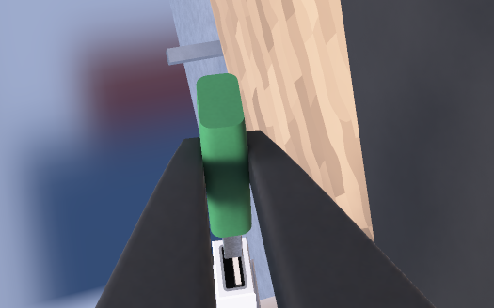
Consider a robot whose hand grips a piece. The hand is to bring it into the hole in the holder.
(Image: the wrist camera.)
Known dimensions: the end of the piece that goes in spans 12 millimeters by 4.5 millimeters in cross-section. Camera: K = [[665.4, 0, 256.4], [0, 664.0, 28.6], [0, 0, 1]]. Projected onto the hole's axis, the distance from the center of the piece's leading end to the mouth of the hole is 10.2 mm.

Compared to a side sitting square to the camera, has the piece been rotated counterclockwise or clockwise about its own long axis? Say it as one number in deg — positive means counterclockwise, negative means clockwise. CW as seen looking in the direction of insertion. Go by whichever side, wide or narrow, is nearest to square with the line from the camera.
2

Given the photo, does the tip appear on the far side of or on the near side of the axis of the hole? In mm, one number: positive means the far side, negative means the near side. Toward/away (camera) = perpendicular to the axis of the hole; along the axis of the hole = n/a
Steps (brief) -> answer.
Tip at (231, 237), hole at (232, 266)
Gap along the axis ≈ 10.2 mm
Pushed straight in, it lands at (233, 261)
Its miss has a component of 5.0 px to the far side
Scale that way ≈ 3.42 px/mm
Offset = 5.0 / 3.42 = 1.5 mm
Final answer: 1.5
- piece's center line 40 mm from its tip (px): (221, 123)
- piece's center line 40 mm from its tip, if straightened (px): (221, 125)
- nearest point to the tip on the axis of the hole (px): (230, 242)
